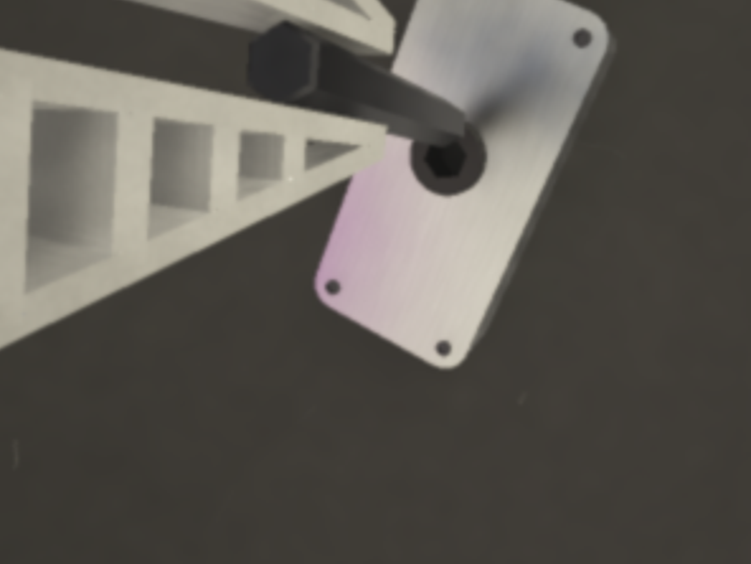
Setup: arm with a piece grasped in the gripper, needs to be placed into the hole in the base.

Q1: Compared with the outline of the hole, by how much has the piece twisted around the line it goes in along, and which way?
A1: Anticlockwise, 20°.
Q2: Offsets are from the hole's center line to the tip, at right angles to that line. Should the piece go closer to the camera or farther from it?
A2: Farther
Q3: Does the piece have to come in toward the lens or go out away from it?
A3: out
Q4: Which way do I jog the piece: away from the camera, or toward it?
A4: away
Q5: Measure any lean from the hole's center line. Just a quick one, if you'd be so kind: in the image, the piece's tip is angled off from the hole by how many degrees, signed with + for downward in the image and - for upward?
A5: +7°
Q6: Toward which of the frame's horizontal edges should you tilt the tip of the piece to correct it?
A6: Toward the top edge
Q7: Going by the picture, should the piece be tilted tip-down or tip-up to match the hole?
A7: tip-up
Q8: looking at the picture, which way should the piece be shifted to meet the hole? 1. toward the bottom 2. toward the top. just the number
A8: 1
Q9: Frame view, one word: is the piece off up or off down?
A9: up
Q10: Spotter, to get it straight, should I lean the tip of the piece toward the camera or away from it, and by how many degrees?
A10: Toward the camera, 5°
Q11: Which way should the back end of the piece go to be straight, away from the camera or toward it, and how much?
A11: Away from the camera, 5 degrees.
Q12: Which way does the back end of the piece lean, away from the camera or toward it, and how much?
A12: Toward the camera, 5 degrees.
